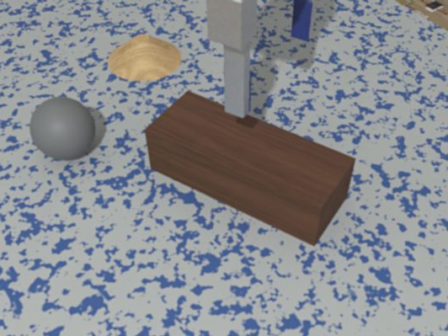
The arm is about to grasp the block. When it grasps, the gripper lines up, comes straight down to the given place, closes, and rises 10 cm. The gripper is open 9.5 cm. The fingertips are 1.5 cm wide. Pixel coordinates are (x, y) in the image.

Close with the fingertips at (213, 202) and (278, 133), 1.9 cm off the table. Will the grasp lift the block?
Yes
